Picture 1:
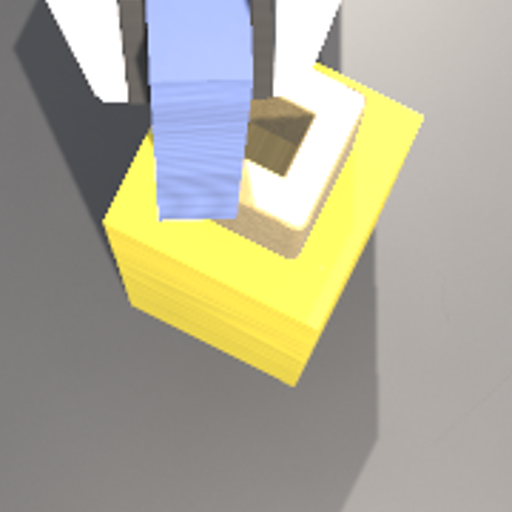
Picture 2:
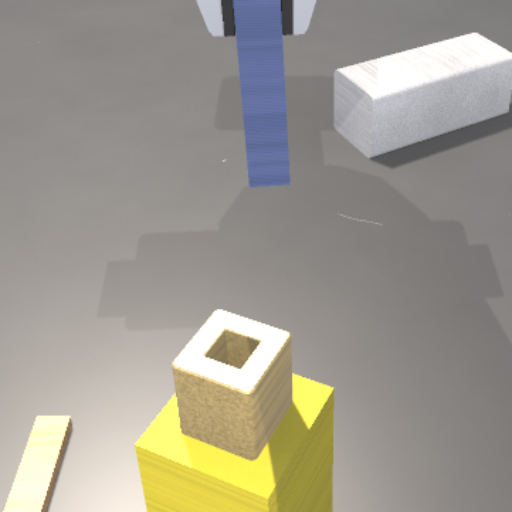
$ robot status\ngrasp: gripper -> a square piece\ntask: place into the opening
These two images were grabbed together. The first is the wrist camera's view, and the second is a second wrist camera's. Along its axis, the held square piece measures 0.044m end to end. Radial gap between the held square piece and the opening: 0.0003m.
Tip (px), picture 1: (195, 181)
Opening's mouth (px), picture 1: (268, 129)
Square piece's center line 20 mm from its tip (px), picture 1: (197, 122)
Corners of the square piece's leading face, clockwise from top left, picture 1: (154, 143), (232, 141), (236, 218), (158, 221)
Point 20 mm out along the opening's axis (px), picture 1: (273, 84)
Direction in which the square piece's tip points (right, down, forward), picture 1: [-0.05, 0.05, 1.00]
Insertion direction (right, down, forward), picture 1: [-0.03, 0.00, 1.00]
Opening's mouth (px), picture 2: (232, 348)
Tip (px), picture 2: (269, 173)
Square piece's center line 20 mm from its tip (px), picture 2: (263, 88)
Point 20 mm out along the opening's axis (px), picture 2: (226, 275)
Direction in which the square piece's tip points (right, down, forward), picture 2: [0.00, 0.80, 0.60]
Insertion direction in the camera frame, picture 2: [-0.02, 0.83, 0.56]
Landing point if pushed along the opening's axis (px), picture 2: (274, 301)
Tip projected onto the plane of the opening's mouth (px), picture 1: (199, 244)
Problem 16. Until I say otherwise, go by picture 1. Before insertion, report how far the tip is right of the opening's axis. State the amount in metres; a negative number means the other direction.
-0.0084
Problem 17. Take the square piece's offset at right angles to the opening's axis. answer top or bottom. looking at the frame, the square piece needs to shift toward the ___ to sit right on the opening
top
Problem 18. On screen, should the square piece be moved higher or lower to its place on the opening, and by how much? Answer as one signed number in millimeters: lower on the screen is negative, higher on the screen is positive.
+14.1 mm
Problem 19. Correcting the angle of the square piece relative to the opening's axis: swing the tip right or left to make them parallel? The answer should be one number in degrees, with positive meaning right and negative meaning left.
1
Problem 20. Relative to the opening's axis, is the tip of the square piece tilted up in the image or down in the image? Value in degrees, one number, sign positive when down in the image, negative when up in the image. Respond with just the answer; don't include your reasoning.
3
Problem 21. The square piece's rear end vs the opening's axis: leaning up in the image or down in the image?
Up
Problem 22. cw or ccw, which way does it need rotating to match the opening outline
cw
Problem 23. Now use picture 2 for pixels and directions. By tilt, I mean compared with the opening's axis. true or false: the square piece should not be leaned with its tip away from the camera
true
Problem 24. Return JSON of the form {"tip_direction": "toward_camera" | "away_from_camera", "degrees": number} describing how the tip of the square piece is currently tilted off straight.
{"tip_direction": "away_from_camera", "degrees": 3}
